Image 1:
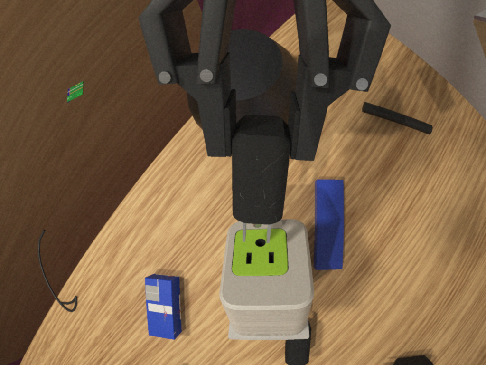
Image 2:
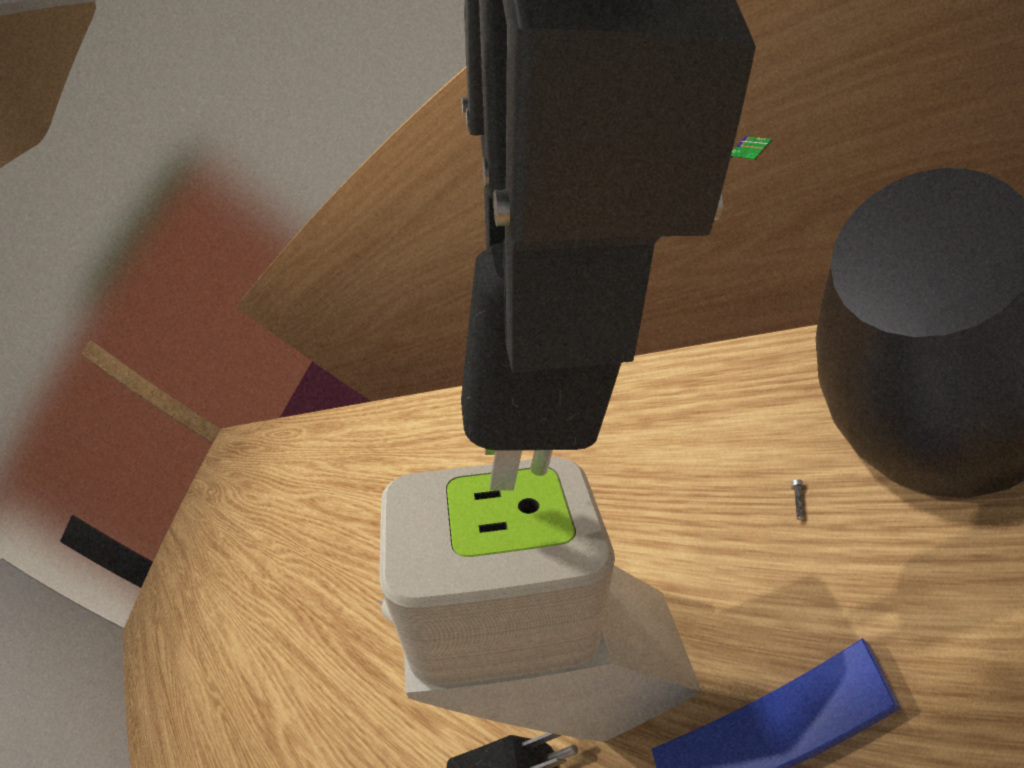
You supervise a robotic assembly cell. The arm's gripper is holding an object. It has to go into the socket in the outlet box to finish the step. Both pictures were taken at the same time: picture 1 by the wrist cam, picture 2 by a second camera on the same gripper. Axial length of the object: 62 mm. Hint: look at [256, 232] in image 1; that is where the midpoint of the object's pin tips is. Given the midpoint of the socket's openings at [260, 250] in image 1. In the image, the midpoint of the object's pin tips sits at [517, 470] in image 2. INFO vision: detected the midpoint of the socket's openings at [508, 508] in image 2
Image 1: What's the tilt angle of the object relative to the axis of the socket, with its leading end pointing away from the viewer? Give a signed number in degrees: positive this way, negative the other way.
-8
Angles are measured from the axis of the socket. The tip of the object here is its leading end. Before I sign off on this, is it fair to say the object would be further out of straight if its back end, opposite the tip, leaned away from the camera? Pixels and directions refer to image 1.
Yes
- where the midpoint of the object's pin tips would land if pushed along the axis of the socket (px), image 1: [258, 246]
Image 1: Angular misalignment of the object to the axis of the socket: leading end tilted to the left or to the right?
left
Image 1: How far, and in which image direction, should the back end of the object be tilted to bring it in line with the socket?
7° to the left
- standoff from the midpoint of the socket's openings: 13 mm
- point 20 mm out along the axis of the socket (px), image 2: [505, 455]
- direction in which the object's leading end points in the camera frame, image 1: [-0.01, 0.85, 0.52]
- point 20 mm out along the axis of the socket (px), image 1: [258, 228]
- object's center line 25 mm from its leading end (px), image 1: [258, 195]
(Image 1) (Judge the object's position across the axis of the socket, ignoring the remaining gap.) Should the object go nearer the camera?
Yes
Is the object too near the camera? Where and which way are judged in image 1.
No
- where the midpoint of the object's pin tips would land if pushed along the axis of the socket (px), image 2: [518, 503]
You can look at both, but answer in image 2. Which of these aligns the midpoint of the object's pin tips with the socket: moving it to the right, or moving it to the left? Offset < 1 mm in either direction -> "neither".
left
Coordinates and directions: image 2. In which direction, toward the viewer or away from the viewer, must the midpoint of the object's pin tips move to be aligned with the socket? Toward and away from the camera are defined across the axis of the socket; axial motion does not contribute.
toward
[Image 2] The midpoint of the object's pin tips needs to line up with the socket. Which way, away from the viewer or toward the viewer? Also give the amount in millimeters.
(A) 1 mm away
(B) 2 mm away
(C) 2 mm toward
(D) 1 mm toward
C
